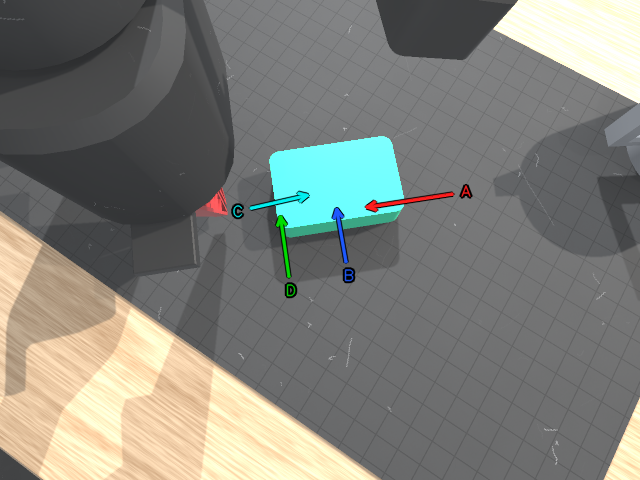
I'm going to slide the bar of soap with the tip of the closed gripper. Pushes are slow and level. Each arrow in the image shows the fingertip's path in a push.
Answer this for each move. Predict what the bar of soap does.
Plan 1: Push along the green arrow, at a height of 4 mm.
It slides, and turns clockwise by about 20° (seen from above).
